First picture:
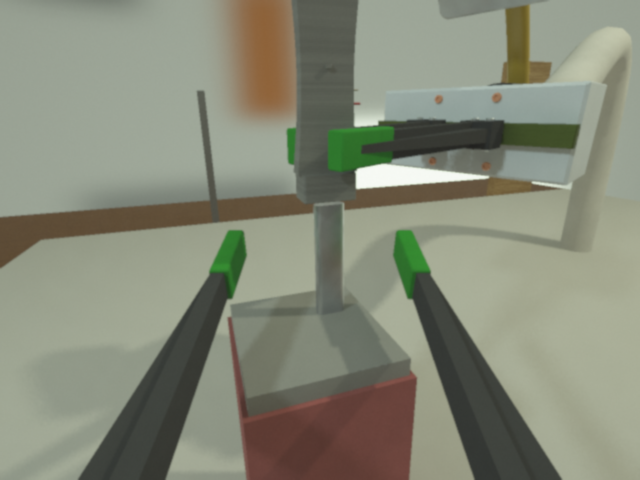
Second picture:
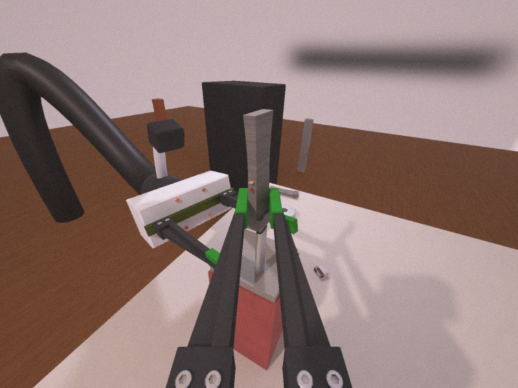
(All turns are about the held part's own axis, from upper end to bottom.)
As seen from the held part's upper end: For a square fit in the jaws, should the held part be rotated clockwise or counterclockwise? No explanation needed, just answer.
Counterclockwise
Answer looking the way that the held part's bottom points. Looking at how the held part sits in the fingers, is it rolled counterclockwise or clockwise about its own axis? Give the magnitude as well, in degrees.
27 degrees clockwise
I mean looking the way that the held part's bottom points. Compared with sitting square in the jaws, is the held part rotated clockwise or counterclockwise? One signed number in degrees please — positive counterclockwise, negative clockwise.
-27
